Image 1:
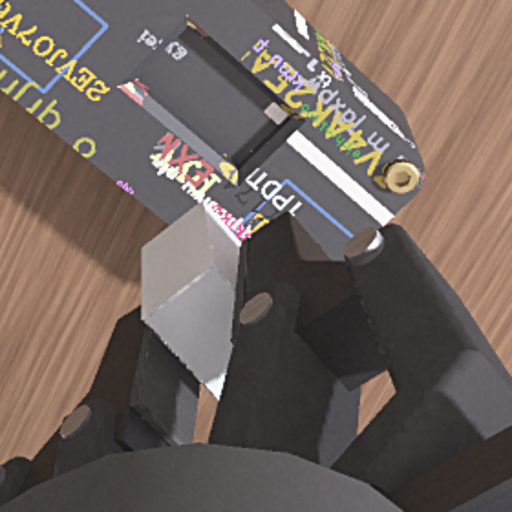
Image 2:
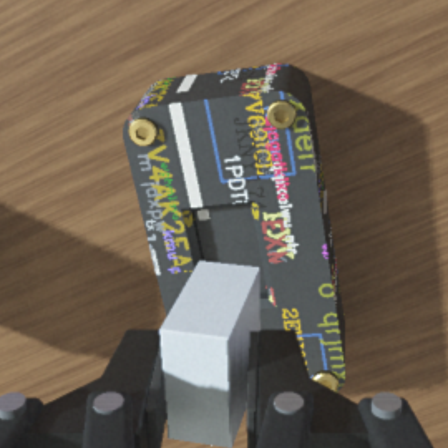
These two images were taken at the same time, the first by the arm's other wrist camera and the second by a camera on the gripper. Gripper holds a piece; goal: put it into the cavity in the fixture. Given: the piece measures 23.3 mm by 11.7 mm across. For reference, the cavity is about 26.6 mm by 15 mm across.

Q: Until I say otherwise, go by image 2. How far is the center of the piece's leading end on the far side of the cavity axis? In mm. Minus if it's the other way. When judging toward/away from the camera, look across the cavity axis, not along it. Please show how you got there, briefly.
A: Image 2: leading end at (231, 315), cavity at (229, 259)
Image 1: leading end at (220, 276), cavity at (213, 104)
Let g be the gap along the axis, d the offset away from image 2's camera, and s the offset to the right in image 2
s ≈ 3.2 mm
In image 2 it looks 10.4 mm out along the axis: 0.51 g + 0.86 d - 0.01 s = 10.4
In image 1 it looks 26.2 mm out along the axis: 0.37 g - 0.81 d + 0.45 s = 26.2
Solving: g = 40.7 mm, d = -12.0 mm
Answer: -12.0

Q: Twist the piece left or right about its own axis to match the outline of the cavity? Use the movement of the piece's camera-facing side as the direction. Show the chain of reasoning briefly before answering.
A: Across its leading end, its midline runs from (202, 311) to (260, 318)
Matched to the cavity, that would run from (202, 315) to (260, 314)
So it's rolled about 9° right
Answer: Left

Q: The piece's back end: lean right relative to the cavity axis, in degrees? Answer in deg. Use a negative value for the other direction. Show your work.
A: Leading end at (231, 315)
20 mm back along its center line: (201, 380)
If it were straight, that would be at (216, 380)
The difference has a component of 14.4 px left
At about 5.79 px/mm, that's 14.4 / 5.79 = 2.5 mm
Its back end leans asin(2.5 / 20) = 7° that way, so its leading end points right
Answer: -7
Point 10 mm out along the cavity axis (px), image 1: (211, 125)
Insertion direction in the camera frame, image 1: [-0.05, -0.32, 0.95]
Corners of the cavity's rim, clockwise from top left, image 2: (189, 214), (250, 208), (267, 302), (210, 307)
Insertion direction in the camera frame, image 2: [0.08, -0.39, 0.92]
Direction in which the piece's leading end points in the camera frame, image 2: [0.21, -0.40, 0.89]
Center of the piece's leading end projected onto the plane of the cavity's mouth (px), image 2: (252, 220)
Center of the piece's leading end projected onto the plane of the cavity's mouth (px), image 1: (224, 163)
